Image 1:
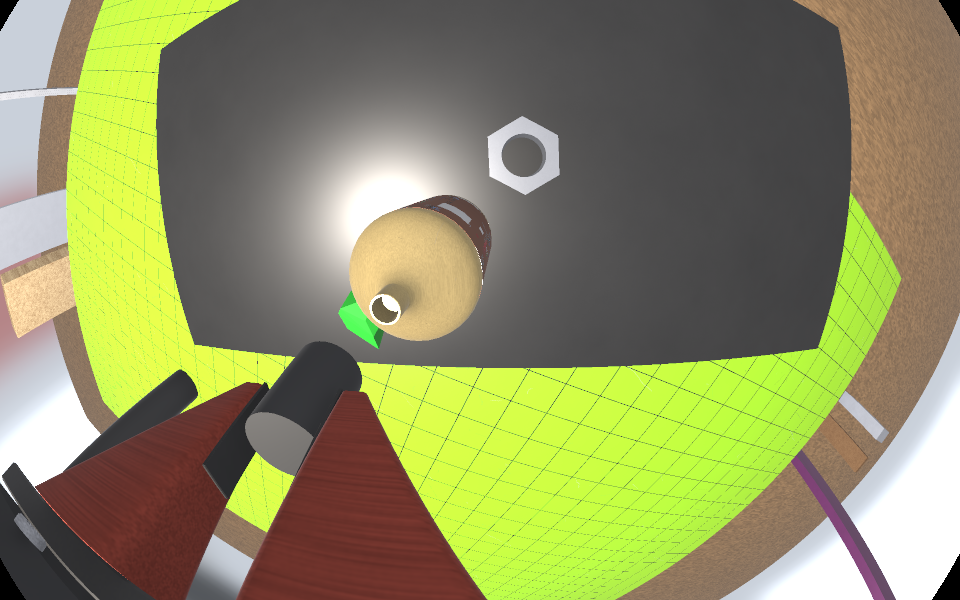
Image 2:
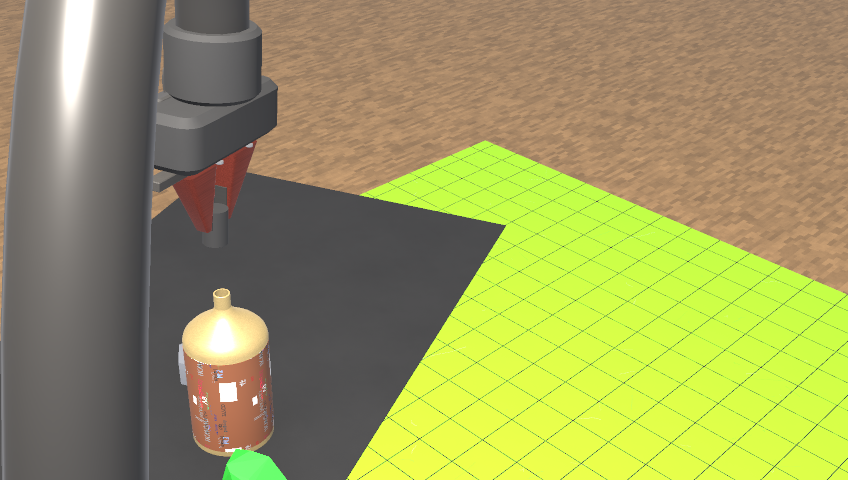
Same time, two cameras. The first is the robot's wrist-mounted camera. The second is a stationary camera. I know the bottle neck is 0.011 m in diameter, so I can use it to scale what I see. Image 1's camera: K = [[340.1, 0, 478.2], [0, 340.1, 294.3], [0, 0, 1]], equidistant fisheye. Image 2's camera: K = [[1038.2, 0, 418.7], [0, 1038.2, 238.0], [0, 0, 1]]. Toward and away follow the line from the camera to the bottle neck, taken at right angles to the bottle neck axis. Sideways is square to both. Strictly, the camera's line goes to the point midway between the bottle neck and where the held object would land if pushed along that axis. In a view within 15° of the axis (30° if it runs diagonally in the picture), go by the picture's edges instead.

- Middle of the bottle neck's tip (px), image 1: [384, 310]
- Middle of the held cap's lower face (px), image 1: [329, 371]
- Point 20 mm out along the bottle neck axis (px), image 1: [360, 338]
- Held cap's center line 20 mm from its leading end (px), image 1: [293, 432]
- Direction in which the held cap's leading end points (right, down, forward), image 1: [-0.02, -0.37, 0.93]
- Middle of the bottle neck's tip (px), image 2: [221, 293]
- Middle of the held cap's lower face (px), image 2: [215, 242]
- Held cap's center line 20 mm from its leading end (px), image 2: [215, 214]
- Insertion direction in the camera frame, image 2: [-0.02, 0.86, 0.51]
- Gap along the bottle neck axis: 38.2 mm
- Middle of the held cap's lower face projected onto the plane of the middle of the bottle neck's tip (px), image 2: [220, 292]
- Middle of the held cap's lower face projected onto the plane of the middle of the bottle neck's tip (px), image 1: [383, 307]

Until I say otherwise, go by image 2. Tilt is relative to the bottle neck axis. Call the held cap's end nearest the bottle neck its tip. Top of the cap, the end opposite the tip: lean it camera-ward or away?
Camera-ward

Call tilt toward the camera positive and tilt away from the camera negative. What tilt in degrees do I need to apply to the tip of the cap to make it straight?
-4°

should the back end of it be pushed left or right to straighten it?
left
